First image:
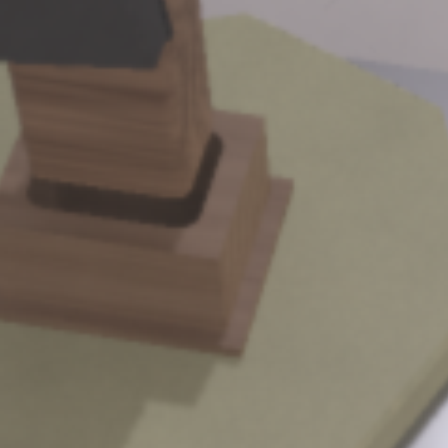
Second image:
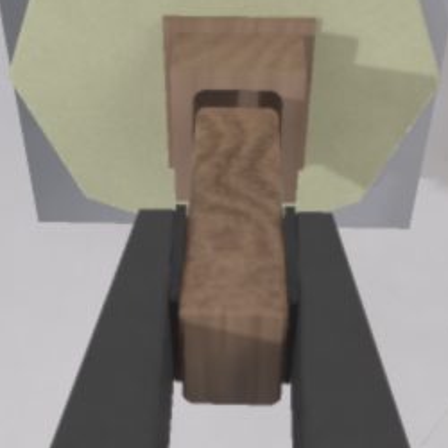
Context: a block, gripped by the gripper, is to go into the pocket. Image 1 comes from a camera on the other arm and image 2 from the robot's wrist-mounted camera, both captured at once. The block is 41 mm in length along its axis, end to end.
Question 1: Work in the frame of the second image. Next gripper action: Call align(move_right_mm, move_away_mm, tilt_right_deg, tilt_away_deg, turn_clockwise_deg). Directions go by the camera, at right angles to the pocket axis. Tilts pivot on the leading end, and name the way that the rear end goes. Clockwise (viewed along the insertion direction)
align(0.0, 0.0, 0, 0, 0)
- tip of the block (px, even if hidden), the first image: (122, 148)
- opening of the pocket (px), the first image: (126, 168)
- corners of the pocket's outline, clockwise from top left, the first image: (59, 108), (228, 133), (195, 231), (20, 205)
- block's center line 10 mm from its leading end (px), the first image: (111, 78)
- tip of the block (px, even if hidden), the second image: (236, 152)
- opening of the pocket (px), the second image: (236, 140)
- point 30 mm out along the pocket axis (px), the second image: (234, 275)
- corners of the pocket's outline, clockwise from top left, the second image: (192, 89), (283, 90), (277, 188), (194, 186)
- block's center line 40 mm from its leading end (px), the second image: (232, 354)
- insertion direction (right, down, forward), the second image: [0.03, -0.66, 0.75]
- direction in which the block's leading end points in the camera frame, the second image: [0.03, -0.65, 0.76]
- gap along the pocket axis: 3 mm
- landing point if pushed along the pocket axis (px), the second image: (236, 140)
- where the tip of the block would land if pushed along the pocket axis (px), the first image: (126, 168)
